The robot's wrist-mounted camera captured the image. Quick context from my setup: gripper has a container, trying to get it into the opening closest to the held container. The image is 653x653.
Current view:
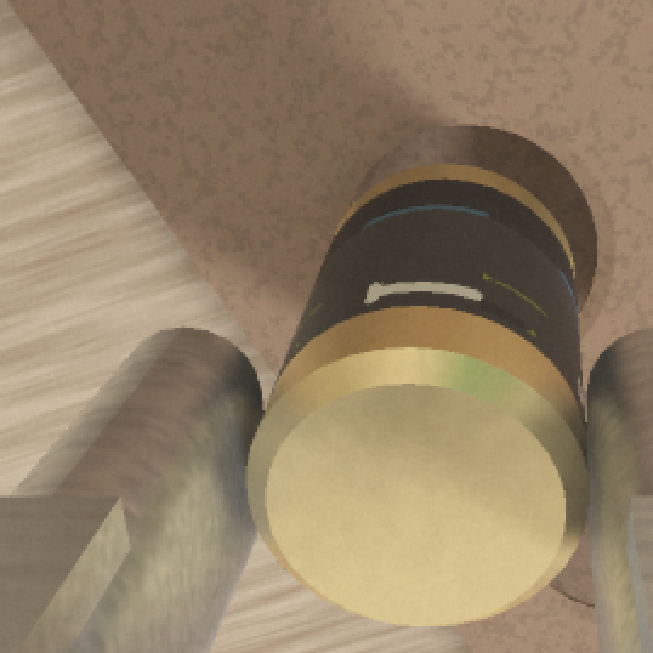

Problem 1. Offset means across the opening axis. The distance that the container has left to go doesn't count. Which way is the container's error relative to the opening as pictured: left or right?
Left

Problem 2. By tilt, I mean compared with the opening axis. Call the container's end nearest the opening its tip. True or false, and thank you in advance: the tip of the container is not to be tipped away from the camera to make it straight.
False

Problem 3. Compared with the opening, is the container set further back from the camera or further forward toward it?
Further back

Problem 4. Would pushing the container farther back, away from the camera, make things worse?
Yes

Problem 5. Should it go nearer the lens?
Yes
